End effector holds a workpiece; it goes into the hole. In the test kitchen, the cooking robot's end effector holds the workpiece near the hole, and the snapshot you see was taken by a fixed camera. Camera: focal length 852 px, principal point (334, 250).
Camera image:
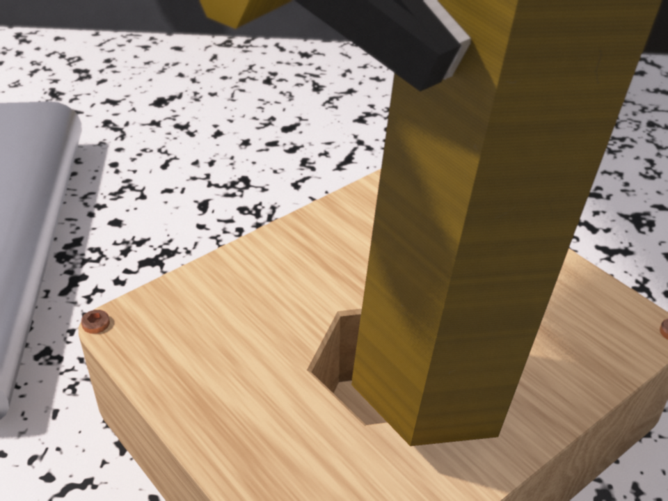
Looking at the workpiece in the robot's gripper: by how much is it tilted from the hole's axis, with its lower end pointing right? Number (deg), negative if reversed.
-4
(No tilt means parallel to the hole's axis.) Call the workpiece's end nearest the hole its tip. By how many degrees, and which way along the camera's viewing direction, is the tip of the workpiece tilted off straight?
4° away from the camera
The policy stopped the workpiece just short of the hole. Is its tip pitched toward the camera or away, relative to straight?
Its tip is pitched away from the camera.
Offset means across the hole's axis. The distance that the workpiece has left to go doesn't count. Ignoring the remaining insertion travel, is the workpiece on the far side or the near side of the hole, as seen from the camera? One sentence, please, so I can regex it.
It is on the near side.
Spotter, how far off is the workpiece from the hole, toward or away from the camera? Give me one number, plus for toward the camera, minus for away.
+10.9 mm
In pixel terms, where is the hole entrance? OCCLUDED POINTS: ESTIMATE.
(393, 359)
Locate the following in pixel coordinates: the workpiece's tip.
(435, 377)
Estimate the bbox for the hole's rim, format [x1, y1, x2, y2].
[315, 306, 471, 421]
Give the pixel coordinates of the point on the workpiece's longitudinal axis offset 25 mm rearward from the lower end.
(454, 304)
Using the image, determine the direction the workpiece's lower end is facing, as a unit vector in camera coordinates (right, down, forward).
[-0.07, 0.70, 0.71]
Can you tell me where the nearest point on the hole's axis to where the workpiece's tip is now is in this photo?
(395, 336)
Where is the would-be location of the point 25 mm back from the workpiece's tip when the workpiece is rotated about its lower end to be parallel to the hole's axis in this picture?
(446, 297)
